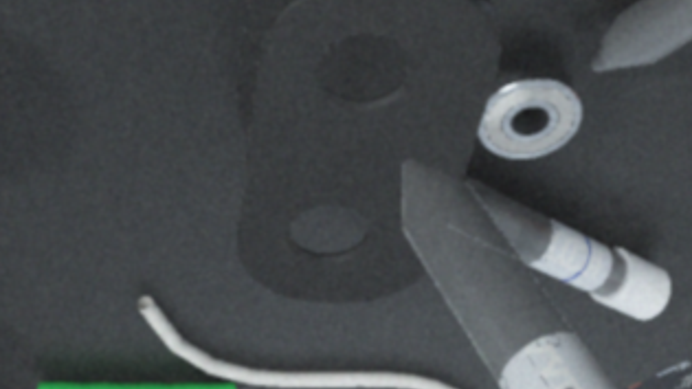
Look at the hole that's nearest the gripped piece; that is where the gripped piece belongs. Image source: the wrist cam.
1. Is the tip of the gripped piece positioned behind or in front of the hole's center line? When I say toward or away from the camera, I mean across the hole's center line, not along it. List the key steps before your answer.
Tip at (410, 166), hole at (364, 72)
Gap along the axis ≈ 10.8 mm
Pushed straight in, it lands at (402, 115)
Its miss has a component of 47.7 px away from the viewer
Scale that way ≈ 4.97 px/mm
Offset = 47.7 / 4.97 = 9.6 mm
Final answer: Behind

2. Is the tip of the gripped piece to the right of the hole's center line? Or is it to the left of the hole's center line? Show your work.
Tip at (410, 166), hole at (364, 72)
Gap along the axis ≈ 10.8 mm
Pushed straight in, it lands at (402, 115)
Its miss has a component of 31.7 px to the right
Scale that way ≈ 6.67 px/mm
Offset = 31.7 / 6.67 = 4.8 mm
Final answer: Right

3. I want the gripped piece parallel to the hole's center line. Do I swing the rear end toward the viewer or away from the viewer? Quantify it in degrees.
Away, 2 degrees

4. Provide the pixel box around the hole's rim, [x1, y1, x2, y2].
[319, 36, 409, 105]

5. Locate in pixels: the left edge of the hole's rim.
(319, 78)

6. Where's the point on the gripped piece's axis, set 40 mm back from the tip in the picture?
(544, 369)

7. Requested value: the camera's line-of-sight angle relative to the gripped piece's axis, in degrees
48 degrees

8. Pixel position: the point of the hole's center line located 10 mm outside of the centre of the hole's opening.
(370, 119)
